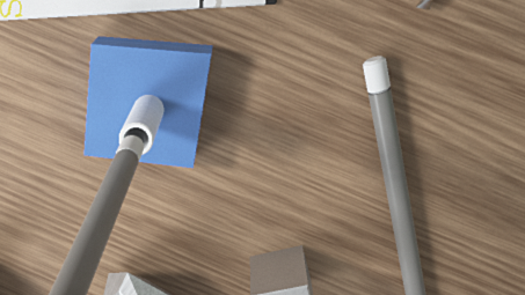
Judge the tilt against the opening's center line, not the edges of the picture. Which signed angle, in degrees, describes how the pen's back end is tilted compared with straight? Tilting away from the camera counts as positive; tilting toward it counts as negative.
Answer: +3°
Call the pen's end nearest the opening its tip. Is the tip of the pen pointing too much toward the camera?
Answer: Yes
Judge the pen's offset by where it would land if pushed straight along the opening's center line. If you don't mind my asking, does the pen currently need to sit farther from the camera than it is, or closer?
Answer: farther
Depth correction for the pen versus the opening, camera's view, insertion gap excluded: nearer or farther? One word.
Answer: farther
